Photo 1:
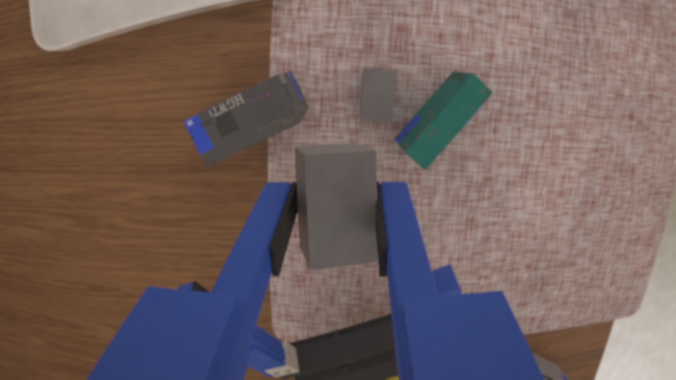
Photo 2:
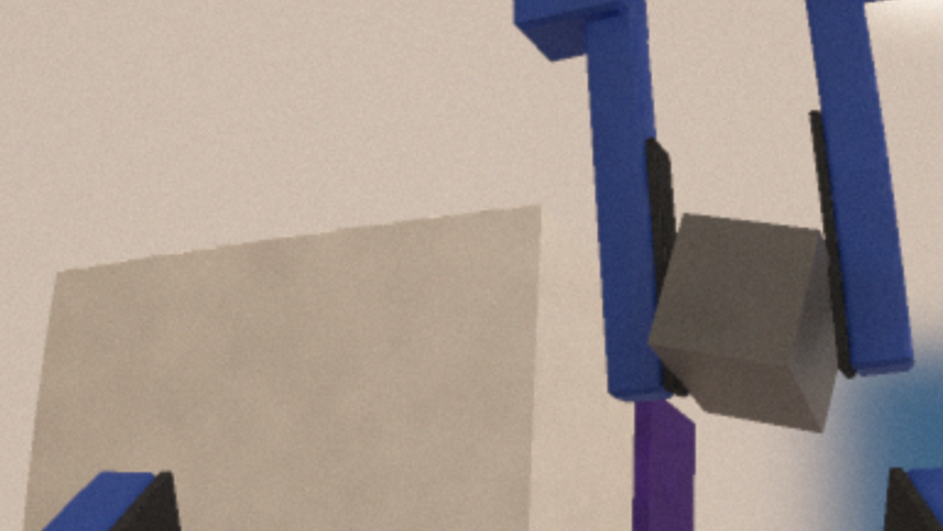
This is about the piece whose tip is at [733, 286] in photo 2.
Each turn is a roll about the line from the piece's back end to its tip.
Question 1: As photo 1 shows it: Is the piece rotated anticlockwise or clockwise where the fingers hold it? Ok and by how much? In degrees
16.4° anticlockwise
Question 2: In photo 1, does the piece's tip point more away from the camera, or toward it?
Away
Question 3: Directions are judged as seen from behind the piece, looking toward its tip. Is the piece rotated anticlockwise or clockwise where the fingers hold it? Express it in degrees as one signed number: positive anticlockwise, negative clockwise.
16.4
